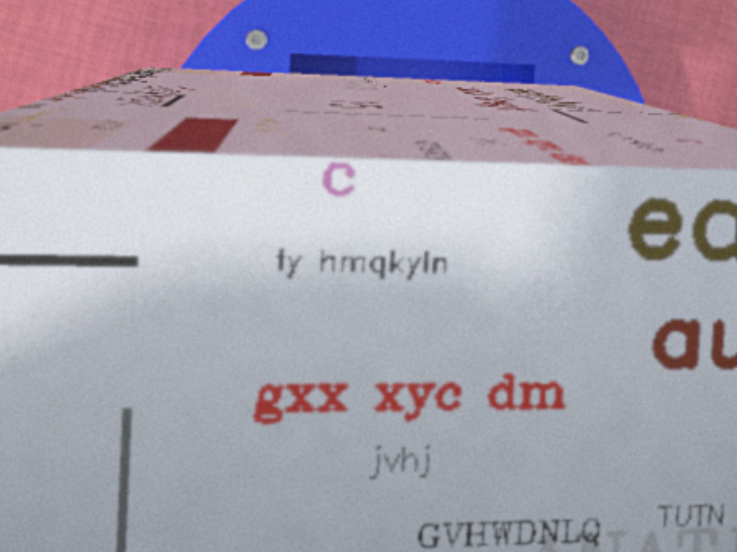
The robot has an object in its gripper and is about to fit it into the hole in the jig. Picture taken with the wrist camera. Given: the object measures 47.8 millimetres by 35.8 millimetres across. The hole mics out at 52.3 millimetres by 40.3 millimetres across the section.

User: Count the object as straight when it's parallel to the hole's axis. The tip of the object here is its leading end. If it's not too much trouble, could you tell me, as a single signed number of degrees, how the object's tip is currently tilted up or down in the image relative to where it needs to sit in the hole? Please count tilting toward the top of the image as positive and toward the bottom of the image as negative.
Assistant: +2°
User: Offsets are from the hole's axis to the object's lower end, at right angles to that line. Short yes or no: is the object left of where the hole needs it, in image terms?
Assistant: Yes
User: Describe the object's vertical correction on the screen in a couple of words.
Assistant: Move it down
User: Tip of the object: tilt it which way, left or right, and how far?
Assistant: 4° to the left
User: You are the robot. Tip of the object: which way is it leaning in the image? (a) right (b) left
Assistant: a
